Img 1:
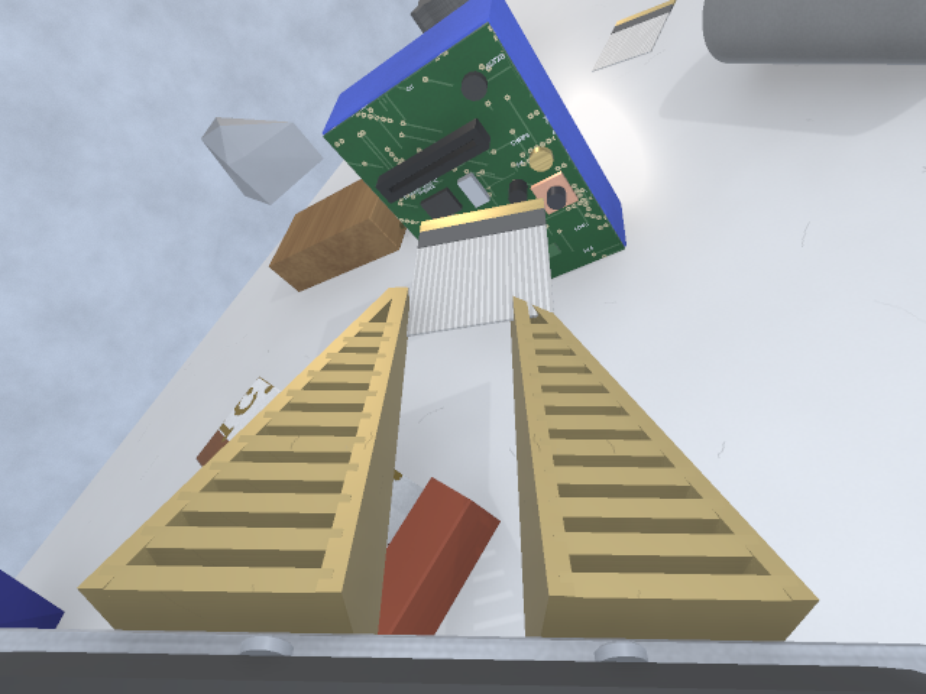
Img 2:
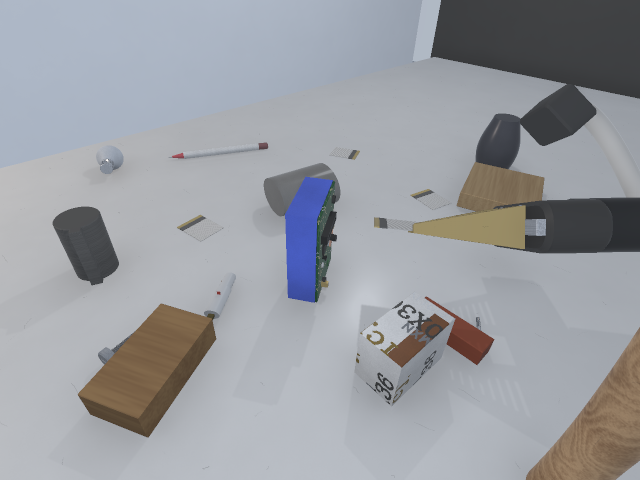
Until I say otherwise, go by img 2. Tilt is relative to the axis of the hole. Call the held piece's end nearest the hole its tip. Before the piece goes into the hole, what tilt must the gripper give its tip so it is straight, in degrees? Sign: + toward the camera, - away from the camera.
-3°
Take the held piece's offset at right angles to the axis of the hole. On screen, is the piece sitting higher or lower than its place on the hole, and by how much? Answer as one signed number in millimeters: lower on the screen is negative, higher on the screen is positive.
+9.3 mm
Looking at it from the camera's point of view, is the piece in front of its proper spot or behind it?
behind
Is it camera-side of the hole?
No.
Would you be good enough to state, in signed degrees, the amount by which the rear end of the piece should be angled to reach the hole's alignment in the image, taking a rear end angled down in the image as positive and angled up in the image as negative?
+2°
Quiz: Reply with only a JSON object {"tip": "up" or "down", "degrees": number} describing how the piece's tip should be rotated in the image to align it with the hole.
{"tip": "up", "degrees": 2}
